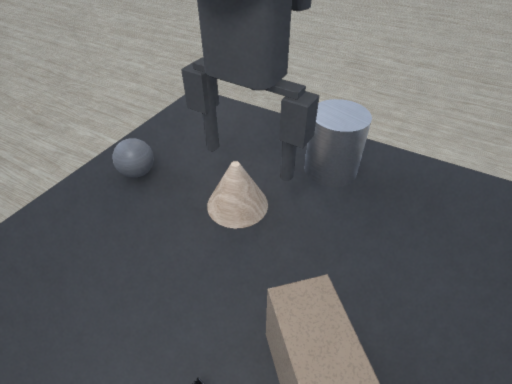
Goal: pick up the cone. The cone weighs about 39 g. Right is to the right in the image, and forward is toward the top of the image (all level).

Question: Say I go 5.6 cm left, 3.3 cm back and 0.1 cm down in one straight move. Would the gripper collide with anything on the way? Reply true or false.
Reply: false
